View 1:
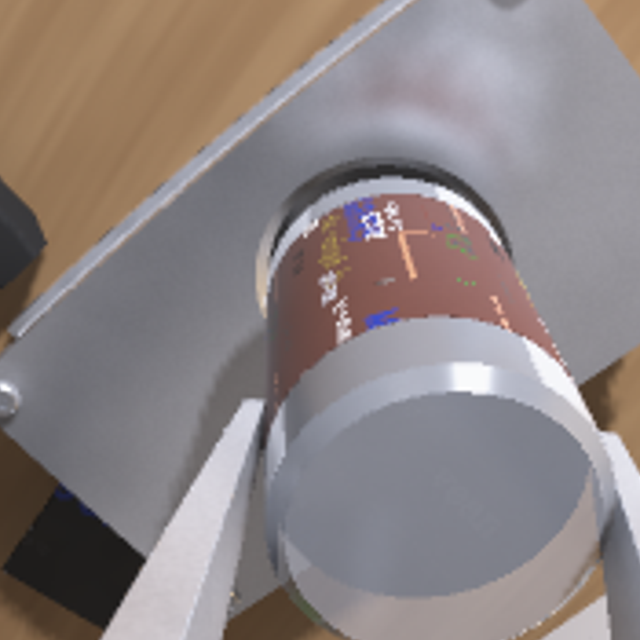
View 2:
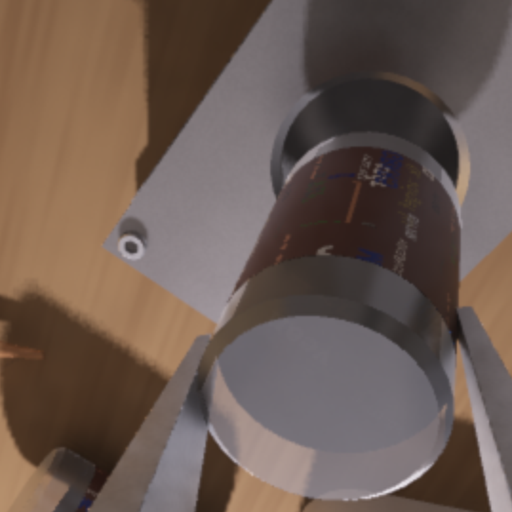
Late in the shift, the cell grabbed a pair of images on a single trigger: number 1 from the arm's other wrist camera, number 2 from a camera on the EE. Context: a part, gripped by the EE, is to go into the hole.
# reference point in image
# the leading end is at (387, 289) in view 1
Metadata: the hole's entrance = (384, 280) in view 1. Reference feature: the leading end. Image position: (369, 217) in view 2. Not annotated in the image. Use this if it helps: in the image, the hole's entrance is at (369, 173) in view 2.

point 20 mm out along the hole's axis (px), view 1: (383, 332)
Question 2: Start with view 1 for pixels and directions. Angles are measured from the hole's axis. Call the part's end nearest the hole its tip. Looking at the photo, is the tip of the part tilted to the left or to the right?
To the left.
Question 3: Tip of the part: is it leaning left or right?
Left.
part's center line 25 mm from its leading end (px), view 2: (355, 276)
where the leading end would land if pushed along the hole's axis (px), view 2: (370, 192)
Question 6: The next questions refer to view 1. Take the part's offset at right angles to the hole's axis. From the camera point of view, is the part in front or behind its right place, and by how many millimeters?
In front, 4.2 mm
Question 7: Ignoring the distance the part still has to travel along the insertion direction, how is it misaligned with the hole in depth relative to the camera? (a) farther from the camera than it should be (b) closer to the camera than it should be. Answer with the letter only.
b
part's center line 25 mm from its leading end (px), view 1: (404, 361)
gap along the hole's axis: 13.5 mm
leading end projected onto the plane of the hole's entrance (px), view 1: (388, 257)
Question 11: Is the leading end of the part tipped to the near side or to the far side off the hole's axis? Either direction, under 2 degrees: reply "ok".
ok
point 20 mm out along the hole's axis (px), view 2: (368, 210)
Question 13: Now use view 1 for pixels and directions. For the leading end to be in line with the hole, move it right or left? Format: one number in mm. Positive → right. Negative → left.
-0.5
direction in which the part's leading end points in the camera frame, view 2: [0.14, -0.58, 0.80]
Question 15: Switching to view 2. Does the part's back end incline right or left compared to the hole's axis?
left
